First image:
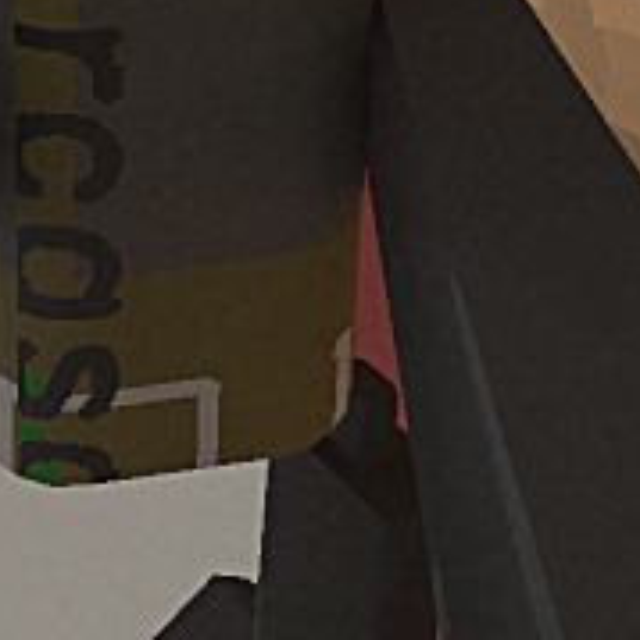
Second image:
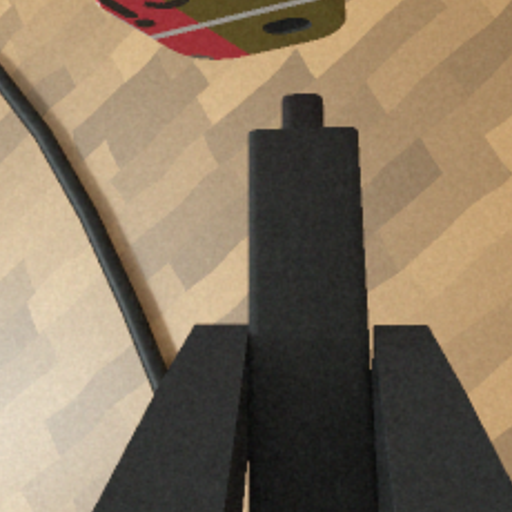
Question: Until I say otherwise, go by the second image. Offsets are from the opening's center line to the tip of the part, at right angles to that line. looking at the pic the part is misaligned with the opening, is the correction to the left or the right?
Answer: to the left
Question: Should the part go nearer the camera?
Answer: Yes
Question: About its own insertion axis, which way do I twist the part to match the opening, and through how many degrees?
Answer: Counterclockwise, through 29.1 degrees.
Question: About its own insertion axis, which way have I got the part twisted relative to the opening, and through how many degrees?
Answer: Clockwise, through 29.1 degrees.
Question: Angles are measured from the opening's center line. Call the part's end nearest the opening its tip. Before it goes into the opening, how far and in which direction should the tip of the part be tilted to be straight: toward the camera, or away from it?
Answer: 3.9° toward the camera
